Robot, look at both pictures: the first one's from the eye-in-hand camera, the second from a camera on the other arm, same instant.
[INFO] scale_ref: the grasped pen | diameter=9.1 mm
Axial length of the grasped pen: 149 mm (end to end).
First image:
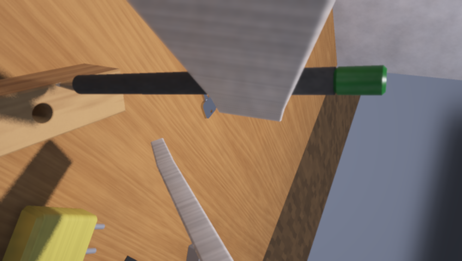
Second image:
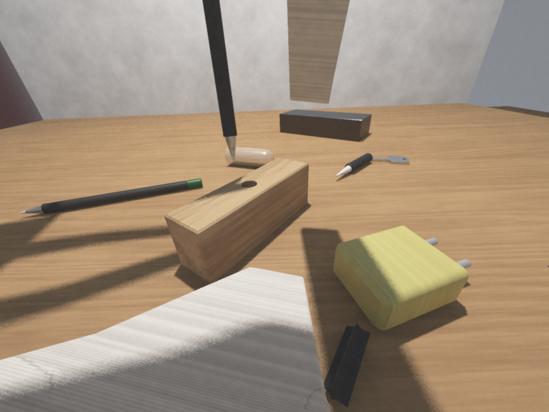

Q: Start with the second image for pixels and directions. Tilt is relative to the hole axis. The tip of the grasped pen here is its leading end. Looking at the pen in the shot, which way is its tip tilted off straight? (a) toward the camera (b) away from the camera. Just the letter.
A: a
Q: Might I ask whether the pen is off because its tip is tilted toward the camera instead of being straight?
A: Yes
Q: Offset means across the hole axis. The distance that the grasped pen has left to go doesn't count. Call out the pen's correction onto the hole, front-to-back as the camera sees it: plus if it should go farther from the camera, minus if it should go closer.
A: -14.2 mm
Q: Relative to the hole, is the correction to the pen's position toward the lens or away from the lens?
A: Toward the lens
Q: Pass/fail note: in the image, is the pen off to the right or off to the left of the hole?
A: Off to the left
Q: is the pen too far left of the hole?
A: yes
